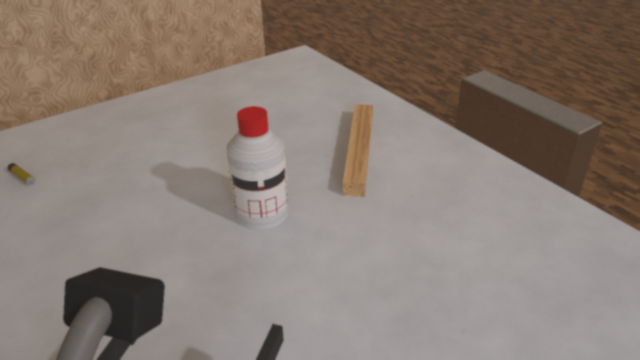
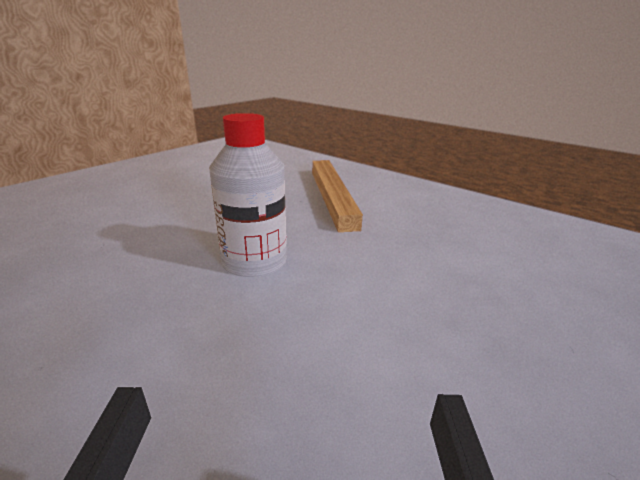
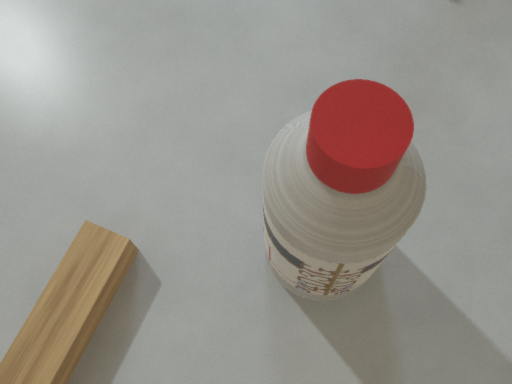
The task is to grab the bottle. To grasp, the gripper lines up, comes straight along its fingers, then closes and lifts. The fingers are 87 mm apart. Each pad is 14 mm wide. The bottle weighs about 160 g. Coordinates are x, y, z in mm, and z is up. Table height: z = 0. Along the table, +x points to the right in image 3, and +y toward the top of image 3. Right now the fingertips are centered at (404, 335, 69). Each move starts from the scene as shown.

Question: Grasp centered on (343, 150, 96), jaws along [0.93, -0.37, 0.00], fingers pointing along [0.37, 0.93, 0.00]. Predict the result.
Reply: It's held firmly, and lifts cleanly.

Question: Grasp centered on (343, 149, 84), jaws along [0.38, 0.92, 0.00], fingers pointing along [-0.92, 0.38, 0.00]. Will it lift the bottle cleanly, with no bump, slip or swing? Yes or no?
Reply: Yes

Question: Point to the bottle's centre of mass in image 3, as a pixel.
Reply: (332, 209)

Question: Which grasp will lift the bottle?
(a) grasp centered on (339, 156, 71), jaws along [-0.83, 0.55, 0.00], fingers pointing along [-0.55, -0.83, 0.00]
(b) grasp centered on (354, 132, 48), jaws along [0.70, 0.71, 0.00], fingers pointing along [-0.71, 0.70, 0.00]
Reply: (a)

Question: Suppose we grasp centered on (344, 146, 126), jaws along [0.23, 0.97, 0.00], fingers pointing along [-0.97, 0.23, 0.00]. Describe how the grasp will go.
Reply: The fingers miss it, and close on air.

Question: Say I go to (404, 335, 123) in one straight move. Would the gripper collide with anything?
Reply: No

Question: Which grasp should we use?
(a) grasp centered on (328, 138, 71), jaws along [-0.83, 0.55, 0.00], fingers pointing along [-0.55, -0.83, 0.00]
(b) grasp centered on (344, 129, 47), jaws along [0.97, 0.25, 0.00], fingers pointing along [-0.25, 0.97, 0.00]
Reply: (a)

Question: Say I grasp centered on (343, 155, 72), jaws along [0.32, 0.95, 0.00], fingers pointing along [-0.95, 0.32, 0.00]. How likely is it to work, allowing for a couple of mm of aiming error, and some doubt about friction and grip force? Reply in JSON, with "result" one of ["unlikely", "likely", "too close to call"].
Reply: {"result": "likely"}

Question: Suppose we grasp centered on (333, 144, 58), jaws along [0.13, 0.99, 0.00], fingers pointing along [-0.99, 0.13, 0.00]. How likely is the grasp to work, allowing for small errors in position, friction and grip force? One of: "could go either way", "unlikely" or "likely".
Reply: likely
